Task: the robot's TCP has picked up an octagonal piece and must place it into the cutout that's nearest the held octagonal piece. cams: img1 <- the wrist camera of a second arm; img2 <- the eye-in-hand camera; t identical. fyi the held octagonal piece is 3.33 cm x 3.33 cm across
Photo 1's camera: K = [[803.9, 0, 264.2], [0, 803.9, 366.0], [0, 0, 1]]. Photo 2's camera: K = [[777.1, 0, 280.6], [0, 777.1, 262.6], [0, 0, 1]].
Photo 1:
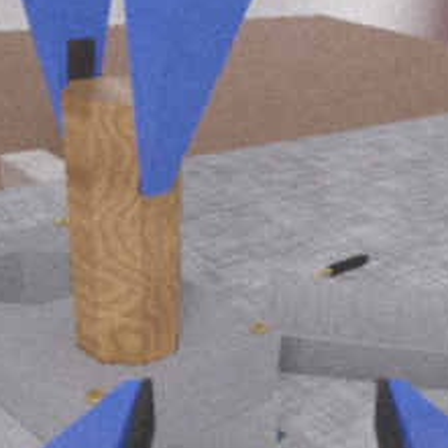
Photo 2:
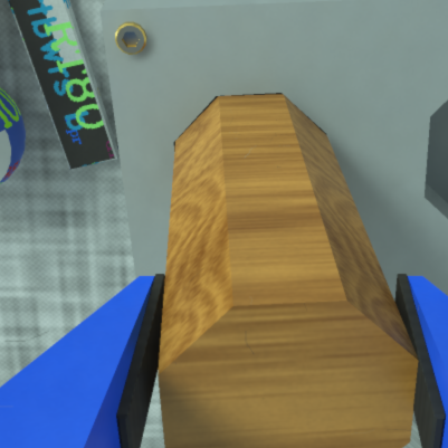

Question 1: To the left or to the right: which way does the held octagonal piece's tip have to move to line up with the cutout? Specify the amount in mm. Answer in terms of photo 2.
0 mm
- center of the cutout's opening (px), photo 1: x=129, y=339
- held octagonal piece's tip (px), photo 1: x=129, y=338
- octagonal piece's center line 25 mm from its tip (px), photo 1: x=127, y=272
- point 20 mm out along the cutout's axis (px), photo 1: x=128, y=286
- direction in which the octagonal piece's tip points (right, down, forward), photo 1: [-0.07, 0.85, 0.52]
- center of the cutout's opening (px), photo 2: x=252, y=167
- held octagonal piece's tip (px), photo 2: x=252, y=167
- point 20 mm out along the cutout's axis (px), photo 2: x=257, y=206
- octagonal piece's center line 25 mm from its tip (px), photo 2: x=260, y=217
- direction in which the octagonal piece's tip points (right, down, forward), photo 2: [-0.09, -0.49, 0.87]
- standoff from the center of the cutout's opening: 0 mm
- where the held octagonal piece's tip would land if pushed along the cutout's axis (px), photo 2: x=252, y=167
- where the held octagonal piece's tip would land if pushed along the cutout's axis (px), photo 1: x=129, y=339
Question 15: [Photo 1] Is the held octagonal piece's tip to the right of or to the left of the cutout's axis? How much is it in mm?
0 mm
